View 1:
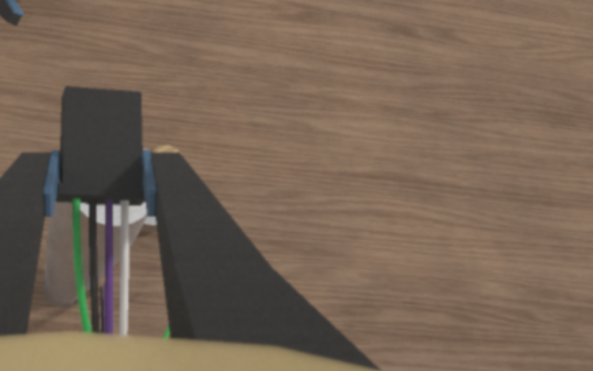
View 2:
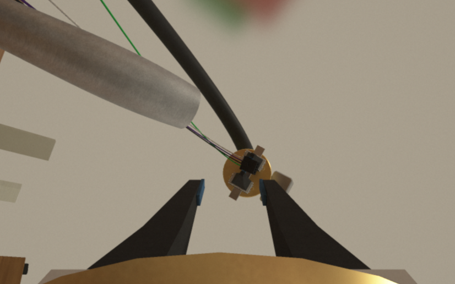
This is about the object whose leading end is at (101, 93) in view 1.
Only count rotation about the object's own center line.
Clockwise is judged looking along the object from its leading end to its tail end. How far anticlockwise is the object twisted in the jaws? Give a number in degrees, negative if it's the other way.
+11
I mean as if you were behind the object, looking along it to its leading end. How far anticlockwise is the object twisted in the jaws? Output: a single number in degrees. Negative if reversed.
-11
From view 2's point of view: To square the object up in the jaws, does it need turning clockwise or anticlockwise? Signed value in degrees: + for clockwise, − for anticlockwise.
+11
